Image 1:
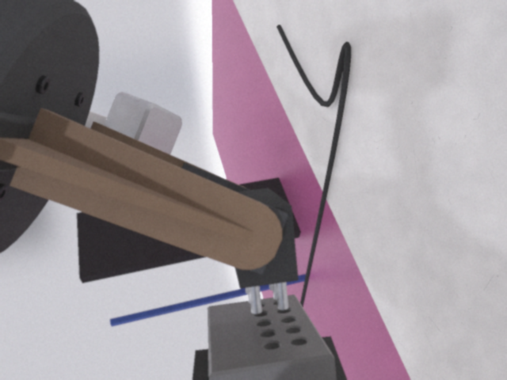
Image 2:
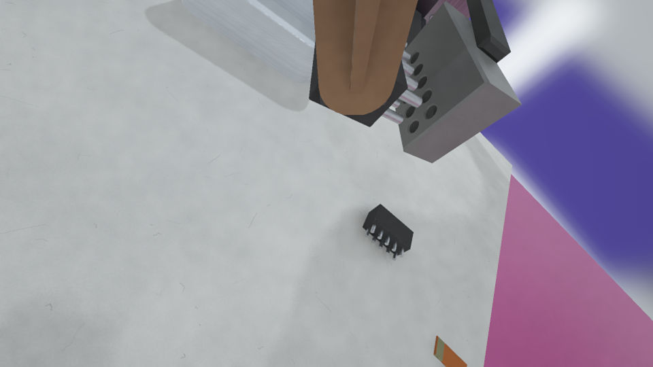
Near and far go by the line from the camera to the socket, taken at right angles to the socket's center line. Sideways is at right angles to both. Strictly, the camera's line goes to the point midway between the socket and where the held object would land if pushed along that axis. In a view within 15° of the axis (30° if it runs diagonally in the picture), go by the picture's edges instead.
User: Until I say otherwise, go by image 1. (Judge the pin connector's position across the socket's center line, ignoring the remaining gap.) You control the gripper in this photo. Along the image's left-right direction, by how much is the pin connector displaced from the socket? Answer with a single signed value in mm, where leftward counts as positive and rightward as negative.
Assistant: +3 mm
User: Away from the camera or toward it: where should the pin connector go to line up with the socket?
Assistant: Toward it
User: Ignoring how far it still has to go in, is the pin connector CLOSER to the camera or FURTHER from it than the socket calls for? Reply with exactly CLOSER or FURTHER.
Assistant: FURTHER
